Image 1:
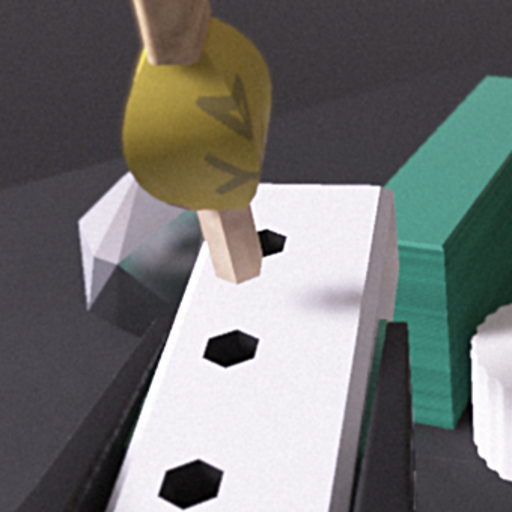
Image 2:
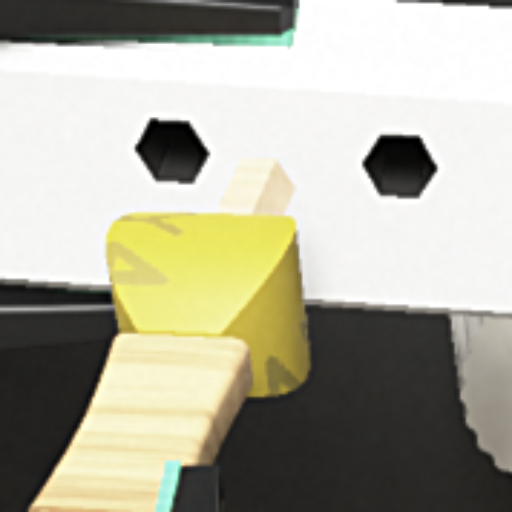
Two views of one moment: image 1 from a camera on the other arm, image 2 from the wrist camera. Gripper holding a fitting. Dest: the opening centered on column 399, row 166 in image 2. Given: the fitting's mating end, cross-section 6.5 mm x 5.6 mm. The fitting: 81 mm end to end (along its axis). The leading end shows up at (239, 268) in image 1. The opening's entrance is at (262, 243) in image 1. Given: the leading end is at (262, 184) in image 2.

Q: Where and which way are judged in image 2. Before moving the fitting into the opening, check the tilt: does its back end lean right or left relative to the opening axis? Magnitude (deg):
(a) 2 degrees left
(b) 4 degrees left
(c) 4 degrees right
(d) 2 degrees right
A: b
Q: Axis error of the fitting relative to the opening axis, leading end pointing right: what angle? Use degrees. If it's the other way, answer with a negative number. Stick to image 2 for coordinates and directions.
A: 4
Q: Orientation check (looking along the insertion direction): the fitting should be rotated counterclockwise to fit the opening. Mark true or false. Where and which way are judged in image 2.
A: False
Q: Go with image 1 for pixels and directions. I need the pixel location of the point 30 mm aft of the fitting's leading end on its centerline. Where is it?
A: (181, 38)
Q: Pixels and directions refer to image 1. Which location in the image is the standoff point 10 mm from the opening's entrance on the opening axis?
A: (249, 179)
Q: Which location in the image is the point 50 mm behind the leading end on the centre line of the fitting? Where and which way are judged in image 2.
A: (118, 508)
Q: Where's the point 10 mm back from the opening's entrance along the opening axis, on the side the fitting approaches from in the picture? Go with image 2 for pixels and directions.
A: (390, 219)
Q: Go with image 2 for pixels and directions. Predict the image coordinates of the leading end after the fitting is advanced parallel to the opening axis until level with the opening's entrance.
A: (270, 159)
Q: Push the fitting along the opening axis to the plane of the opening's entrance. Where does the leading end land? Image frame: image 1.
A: (246, 300)
